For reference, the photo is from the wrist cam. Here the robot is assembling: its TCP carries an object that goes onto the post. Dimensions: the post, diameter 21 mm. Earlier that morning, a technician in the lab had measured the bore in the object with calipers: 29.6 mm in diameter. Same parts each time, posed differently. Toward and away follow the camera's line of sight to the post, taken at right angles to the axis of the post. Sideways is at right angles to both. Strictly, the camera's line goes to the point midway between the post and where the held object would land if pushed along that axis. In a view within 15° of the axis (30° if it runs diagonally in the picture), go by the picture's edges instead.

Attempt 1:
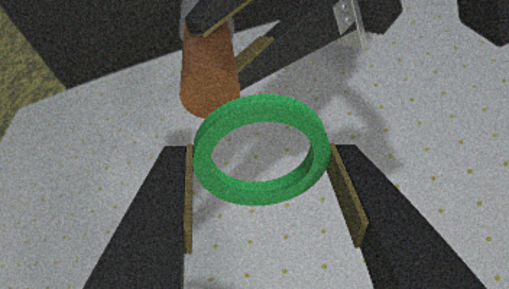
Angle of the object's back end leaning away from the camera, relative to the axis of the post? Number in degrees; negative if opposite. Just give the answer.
+5
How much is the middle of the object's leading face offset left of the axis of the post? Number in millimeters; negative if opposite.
-14

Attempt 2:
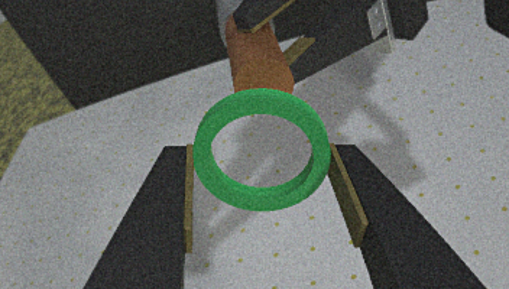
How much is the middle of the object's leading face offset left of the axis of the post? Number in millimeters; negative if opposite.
+5

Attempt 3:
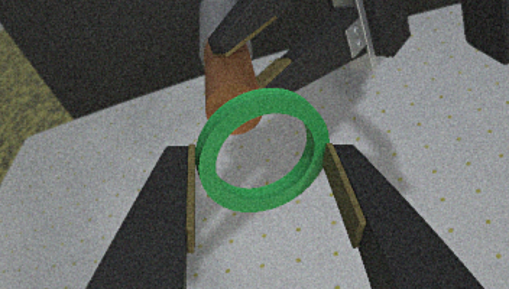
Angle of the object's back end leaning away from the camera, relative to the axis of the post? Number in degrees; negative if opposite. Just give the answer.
+3
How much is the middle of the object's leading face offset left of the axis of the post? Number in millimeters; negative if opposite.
-6

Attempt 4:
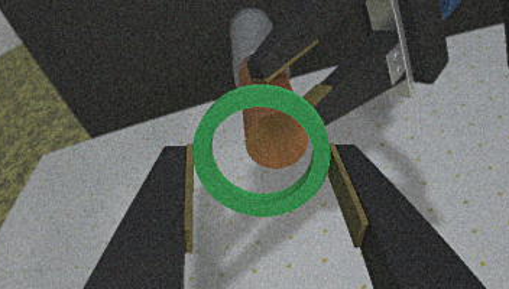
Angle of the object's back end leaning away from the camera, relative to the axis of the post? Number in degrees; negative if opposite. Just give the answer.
-9
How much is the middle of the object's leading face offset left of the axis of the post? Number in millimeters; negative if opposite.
+5

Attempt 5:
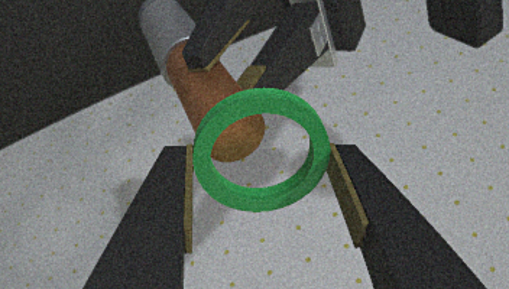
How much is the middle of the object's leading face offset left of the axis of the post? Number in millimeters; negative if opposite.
-5

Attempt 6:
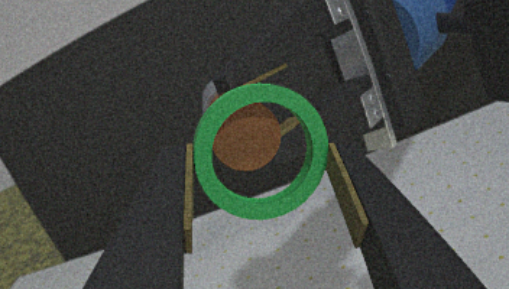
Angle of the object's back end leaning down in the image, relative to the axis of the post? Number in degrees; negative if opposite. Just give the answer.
0
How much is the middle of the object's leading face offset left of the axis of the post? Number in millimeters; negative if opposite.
-4

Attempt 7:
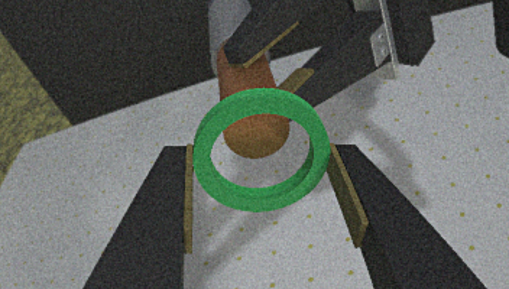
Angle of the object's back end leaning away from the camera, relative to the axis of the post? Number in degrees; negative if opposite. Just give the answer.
0
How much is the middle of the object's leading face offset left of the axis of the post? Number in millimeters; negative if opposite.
0

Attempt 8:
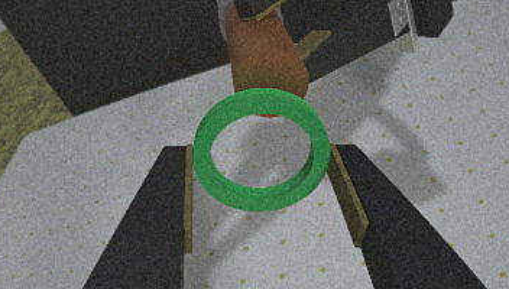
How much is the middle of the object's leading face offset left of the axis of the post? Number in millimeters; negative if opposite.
+7
